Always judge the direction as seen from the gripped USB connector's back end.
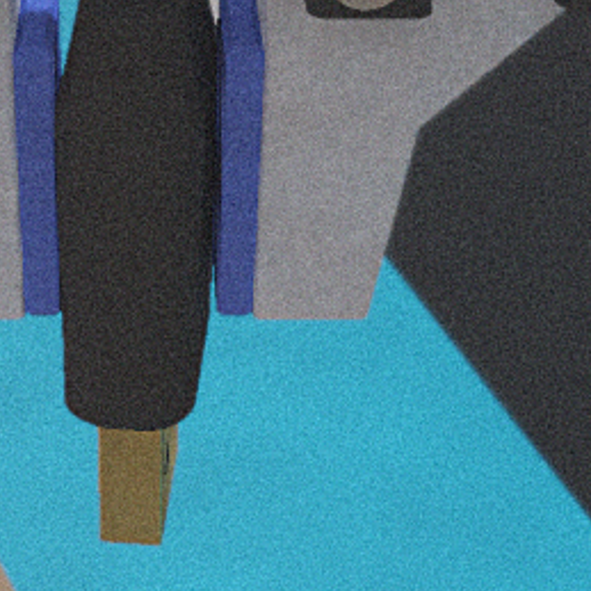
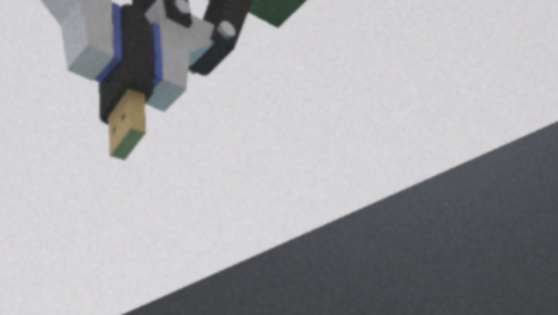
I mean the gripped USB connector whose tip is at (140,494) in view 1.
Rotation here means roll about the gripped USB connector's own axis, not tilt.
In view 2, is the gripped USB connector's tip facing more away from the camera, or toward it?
toward

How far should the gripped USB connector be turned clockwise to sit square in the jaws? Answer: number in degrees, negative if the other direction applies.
-7
